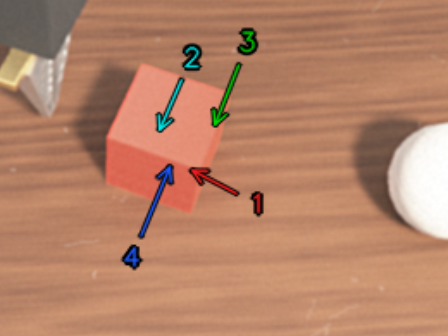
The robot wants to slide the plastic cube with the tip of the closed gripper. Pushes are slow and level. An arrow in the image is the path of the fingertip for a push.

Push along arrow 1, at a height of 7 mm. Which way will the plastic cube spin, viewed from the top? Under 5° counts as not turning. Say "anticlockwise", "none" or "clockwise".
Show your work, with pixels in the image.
The push goes from [236, 193] to [192, 170].
In the image, it goes mostly left.
The center of mass is at [166, 139]. Projected to the push's height, it's at [164, 156].
The push's line passes through the center of mass.
Pushing left, through the center of mass, slides it with almost no turn.
Answer: none
